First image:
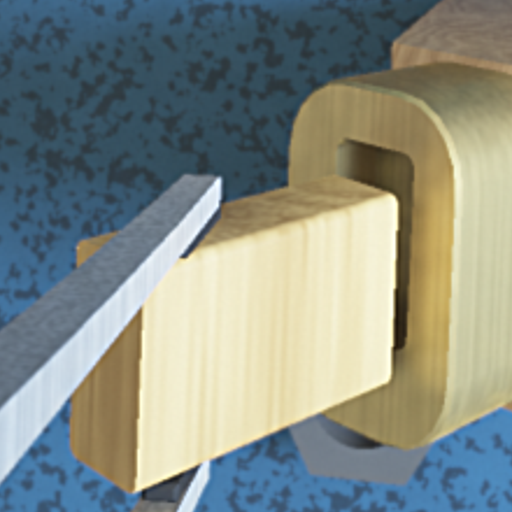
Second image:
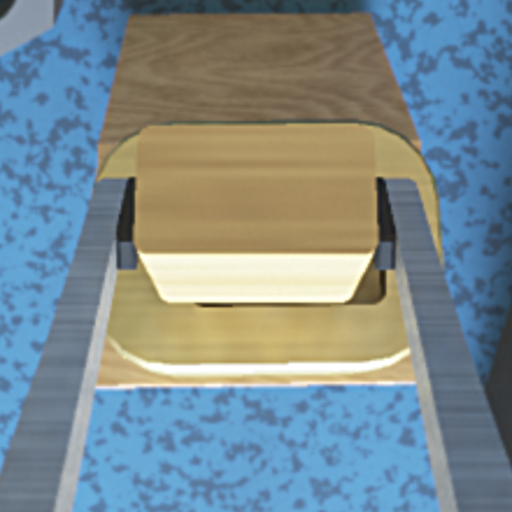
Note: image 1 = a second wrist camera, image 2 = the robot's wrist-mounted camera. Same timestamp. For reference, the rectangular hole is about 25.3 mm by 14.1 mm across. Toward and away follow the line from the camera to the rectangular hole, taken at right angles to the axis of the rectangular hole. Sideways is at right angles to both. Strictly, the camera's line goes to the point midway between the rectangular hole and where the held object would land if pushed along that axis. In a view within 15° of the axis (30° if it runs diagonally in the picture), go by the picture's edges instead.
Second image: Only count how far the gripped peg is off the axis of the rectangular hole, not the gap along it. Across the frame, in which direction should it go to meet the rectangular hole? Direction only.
right

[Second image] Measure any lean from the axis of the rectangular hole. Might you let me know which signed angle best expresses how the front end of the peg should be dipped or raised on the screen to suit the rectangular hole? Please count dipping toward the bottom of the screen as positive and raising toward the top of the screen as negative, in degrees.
-2°

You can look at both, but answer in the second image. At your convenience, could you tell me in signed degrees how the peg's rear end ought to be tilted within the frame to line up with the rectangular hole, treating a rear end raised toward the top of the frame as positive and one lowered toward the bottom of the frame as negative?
-2°
